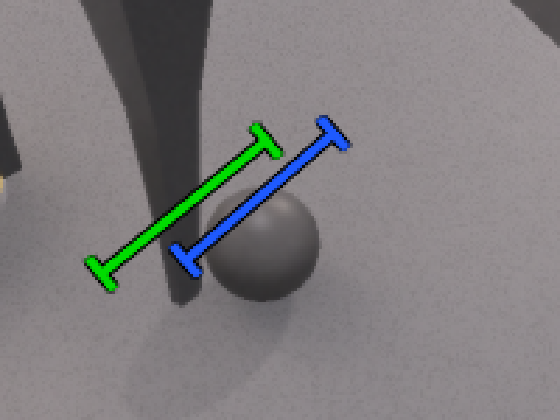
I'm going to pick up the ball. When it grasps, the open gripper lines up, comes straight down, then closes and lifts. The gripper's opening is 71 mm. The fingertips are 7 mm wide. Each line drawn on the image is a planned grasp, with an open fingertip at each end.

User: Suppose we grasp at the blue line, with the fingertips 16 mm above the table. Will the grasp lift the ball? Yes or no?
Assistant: No
